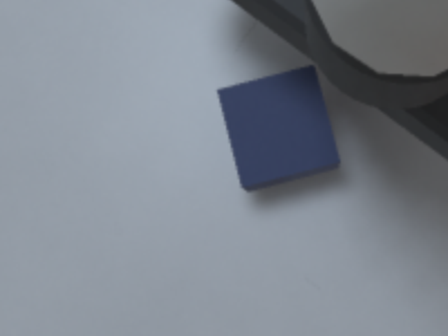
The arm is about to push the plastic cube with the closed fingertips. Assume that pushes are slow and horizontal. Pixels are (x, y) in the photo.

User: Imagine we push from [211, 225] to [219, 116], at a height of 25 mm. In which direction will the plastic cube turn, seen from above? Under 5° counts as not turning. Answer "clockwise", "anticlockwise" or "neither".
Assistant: clockwise
